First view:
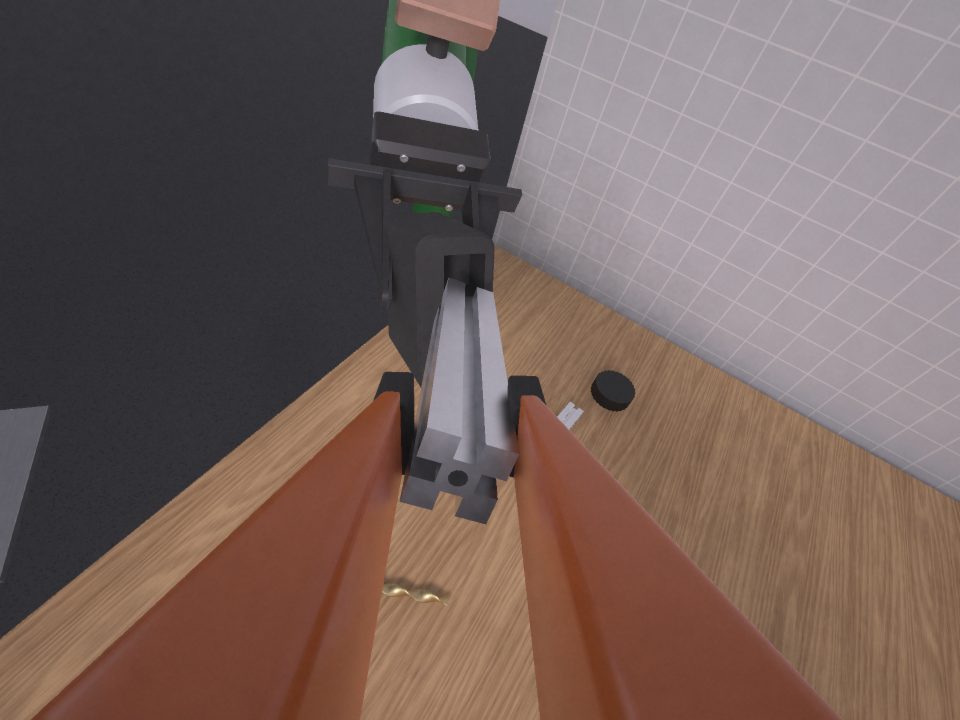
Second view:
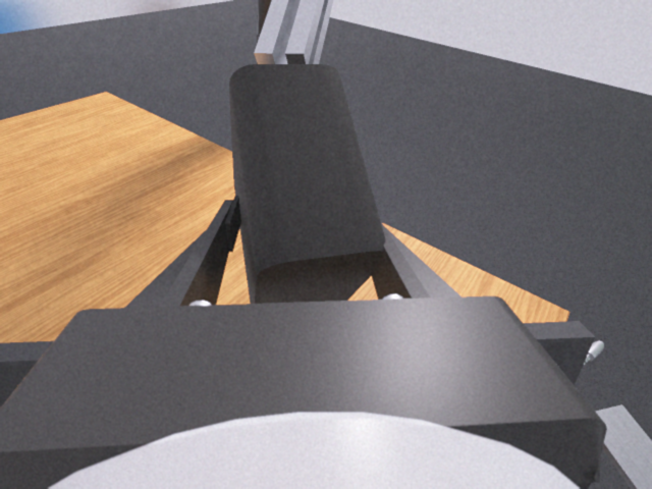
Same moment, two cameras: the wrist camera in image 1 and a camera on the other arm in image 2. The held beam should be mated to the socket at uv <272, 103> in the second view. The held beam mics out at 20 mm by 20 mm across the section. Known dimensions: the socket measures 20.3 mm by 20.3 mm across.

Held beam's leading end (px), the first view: x=463, y=306
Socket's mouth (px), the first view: x=464, y=276
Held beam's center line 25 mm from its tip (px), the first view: x=462, y=326
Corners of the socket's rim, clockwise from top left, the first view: x=444, y=255, x=485, y=253, x=483, y=295, x=443, y=298
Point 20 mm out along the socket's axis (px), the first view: x=480, y=287
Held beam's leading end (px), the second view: x=284, y=74
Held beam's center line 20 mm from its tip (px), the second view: x=293, y=41
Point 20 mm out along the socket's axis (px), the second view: x=264, y=62
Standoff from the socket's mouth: 21.4 mm
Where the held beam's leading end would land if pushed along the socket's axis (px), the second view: x=293, y=116
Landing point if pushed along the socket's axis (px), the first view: x=447, y=292

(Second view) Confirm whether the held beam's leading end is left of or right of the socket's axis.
Right

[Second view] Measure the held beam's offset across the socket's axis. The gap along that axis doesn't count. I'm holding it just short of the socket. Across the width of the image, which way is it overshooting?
To the right.

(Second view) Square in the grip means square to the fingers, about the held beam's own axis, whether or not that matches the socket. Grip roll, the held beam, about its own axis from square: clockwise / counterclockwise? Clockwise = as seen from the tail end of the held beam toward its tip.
Clockwise

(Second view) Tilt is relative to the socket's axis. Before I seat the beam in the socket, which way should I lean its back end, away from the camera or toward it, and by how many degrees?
Toward the camera, by 5 degrees.

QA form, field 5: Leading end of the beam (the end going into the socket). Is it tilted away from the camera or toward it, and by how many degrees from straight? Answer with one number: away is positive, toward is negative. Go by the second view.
-5°

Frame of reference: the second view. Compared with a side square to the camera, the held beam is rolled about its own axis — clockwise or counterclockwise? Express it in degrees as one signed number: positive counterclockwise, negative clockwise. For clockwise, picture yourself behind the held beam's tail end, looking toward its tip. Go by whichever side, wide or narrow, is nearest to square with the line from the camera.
-25

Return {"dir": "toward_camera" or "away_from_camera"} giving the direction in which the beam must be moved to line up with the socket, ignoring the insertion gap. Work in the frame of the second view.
{"dir": "toward_camera"}

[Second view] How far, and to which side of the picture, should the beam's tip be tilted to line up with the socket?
20° to the right

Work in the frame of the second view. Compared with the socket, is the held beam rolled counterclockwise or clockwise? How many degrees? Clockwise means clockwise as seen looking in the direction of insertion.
18 degrees clockwise

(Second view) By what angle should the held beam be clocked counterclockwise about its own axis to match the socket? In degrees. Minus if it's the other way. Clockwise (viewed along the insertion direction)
18
